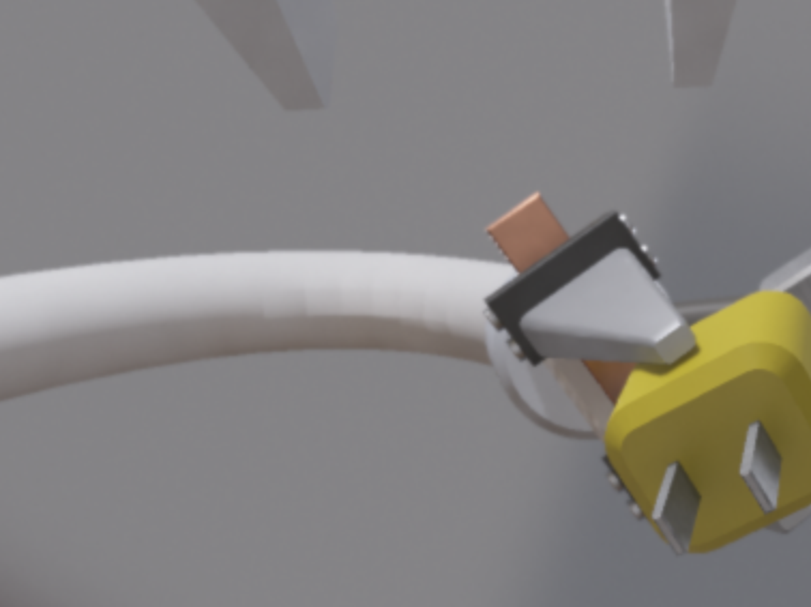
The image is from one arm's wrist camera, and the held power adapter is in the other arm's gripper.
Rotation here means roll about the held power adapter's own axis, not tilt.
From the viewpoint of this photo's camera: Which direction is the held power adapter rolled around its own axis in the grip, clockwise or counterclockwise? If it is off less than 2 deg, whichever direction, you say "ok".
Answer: clockwise
